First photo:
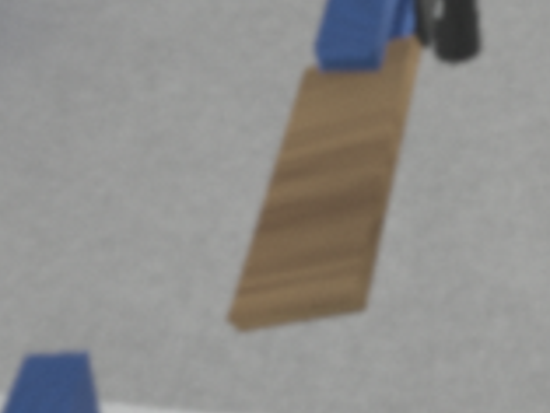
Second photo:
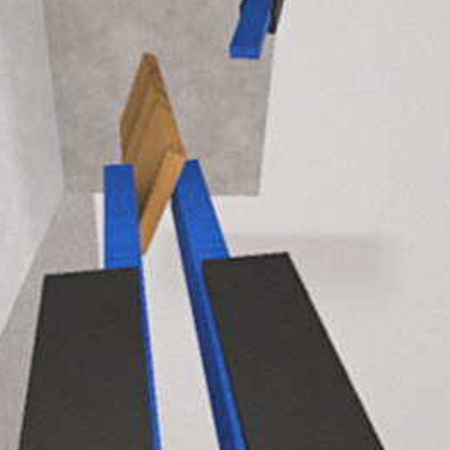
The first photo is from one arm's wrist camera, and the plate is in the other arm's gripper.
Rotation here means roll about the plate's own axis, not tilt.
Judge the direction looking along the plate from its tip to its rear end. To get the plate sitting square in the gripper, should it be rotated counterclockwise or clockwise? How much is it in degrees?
20° clockwise
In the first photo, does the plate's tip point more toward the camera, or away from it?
Toward
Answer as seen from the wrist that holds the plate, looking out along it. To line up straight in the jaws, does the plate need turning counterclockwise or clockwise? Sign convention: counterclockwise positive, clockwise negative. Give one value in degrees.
20
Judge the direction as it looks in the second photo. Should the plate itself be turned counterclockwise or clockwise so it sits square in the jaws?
Counterclockwise
